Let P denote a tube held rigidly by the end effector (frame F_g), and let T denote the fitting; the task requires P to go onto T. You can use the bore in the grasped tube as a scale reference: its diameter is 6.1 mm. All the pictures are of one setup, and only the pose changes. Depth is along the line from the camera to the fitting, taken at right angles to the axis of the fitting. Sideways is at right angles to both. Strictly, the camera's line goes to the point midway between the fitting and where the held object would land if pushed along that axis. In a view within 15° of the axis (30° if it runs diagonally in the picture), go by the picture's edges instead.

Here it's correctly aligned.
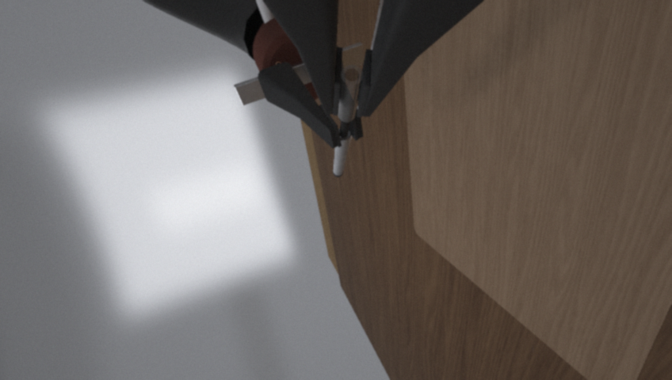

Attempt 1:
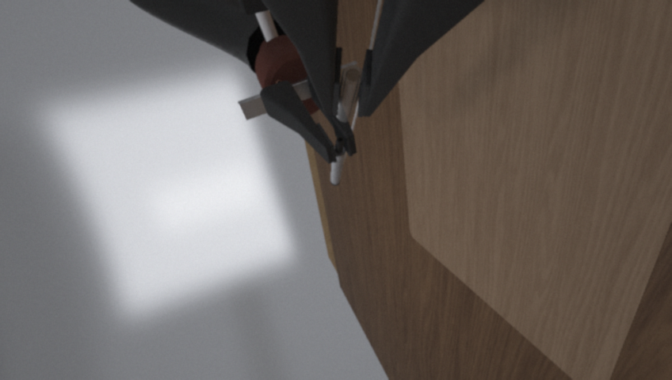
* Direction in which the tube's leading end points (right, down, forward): [-0.06, 0.18, 0.98]

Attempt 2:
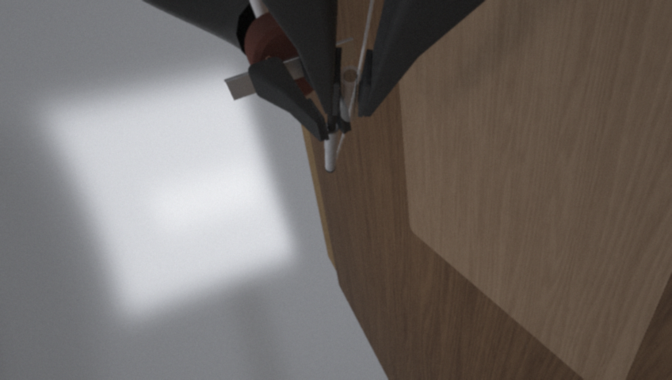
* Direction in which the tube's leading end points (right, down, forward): [0.03, 0.16, 0.99]

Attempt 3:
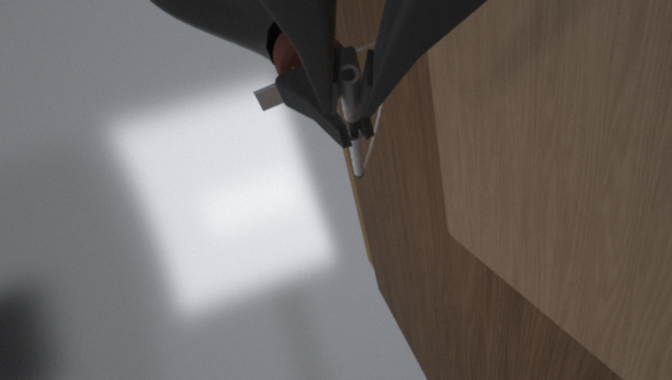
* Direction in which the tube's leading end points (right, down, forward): [0.10, 0.19, 0.98]

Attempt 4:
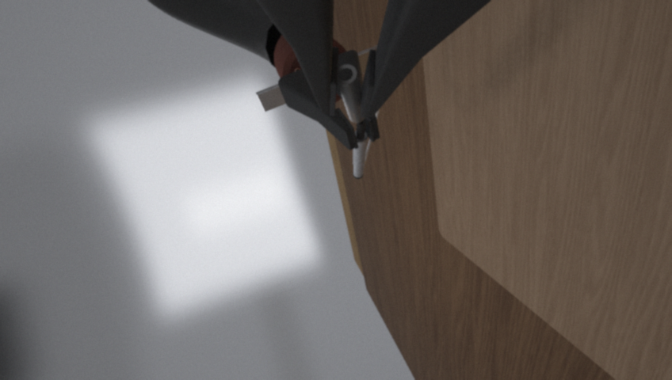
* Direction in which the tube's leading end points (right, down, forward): [0.19, 0.20, 0.96]

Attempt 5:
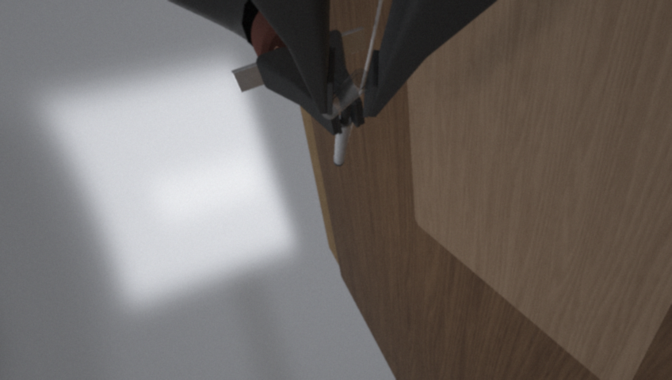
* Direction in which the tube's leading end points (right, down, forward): [-0.39, 0.11, 0.92]

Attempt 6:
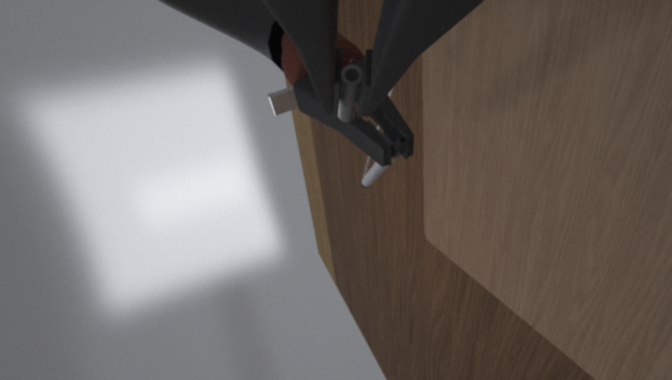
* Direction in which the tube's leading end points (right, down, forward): [-0.03, 0.18, 0.98]

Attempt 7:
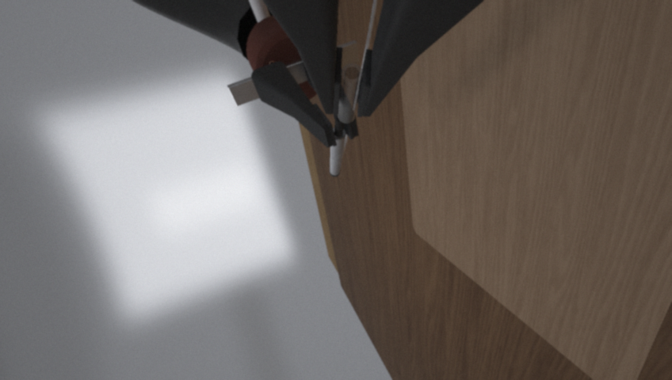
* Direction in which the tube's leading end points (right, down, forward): [-0.03, 0.22, 0.98]
